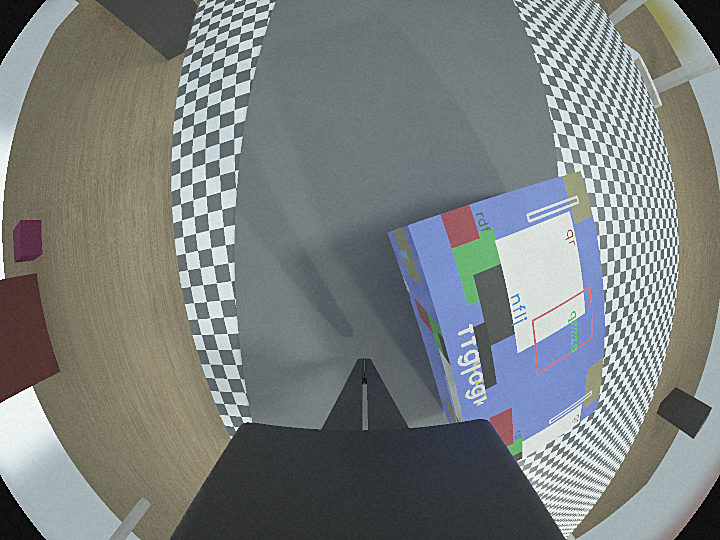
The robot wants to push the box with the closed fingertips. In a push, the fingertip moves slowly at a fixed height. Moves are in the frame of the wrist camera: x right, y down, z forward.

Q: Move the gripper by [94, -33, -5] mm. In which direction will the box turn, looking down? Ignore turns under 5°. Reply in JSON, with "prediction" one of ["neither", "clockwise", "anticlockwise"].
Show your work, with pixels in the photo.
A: The push goes from [364, 361] to [505, 306].
In the photo, it goes mostly right.
The center of mass is at [507, 327]. Projected to the push's height, it's at [487, 314].
The push's line passes through the center of mass.
Pushing right, through the center of mass, slides it with almost no turn.
Answer: {"prediction": "neither"}

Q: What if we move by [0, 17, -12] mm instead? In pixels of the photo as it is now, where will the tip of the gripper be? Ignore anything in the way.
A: [364, 393]

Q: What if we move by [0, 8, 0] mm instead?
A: [364, 372]
